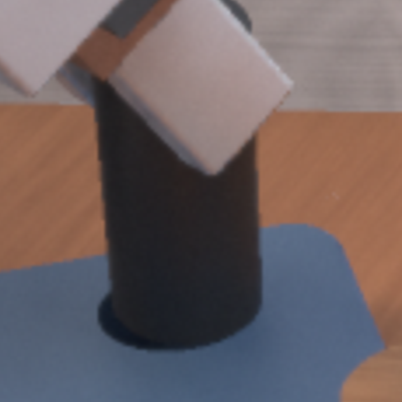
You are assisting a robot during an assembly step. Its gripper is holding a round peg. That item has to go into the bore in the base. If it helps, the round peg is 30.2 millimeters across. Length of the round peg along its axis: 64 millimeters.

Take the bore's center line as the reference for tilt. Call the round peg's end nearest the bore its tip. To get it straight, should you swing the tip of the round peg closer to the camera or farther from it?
closer

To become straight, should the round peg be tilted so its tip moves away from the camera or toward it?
It should be tilted so its tip moves toward the camera.

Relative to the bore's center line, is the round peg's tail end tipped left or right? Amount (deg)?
Right, 4°

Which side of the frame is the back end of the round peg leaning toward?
Right

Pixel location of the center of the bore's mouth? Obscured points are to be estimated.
(178, 307)

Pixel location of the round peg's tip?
(187, 296)

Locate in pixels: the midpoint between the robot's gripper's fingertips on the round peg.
(182, 93)

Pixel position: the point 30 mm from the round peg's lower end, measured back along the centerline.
(179, 175)

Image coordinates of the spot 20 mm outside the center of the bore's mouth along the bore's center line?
(164, 220)

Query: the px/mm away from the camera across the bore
2.6

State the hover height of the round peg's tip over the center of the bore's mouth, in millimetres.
2 mm

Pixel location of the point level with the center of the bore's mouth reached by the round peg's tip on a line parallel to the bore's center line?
(188, 307)
